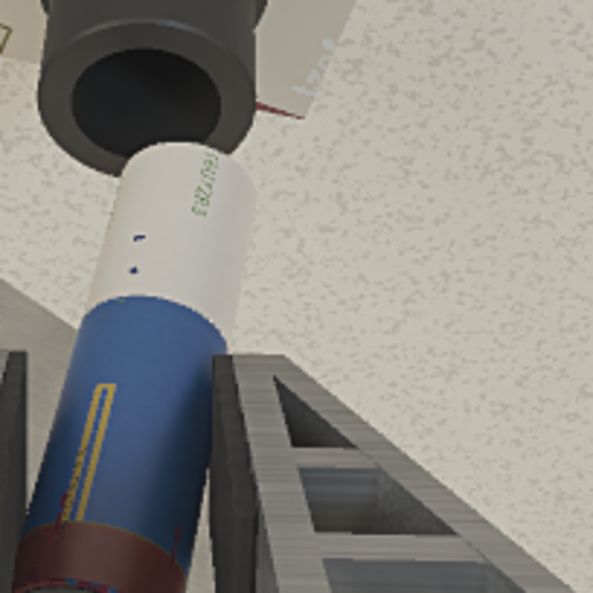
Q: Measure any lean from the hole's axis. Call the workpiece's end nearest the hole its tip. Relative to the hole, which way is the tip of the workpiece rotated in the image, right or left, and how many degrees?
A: Right, 8 degrees

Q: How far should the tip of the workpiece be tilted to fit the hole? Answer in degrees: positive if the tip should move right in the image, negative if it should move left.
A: -8°

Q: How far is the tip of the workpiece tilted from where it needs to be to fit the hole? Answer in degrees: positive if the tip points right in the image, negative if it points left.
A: +8°

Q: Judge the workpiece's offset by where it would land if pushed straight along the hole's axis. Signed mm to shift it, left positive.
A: 5 mm

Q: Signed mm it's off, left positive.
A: -5 mm
